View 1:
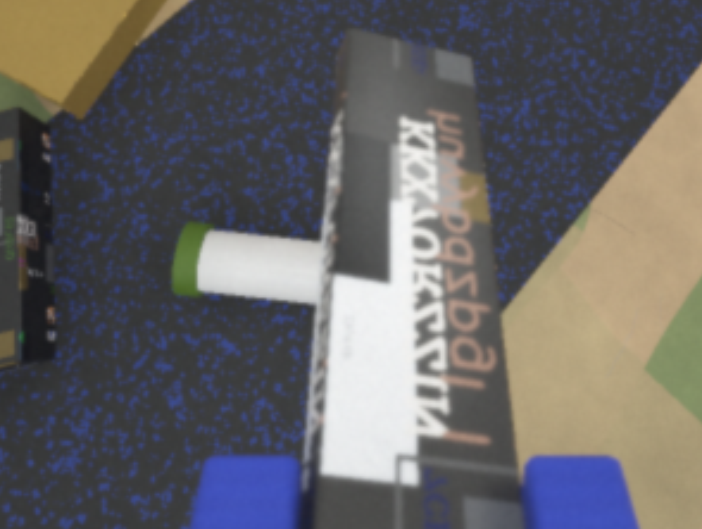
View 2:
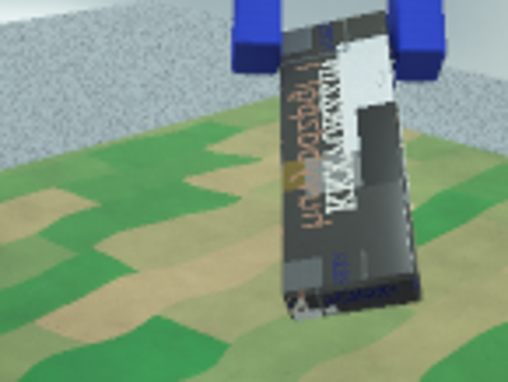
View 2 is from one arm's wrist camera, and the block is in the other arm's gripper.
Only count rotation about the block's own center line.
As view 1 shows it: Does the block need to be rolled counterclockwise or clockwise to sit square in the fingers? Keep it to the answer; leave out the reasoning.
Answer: Counterclockwise
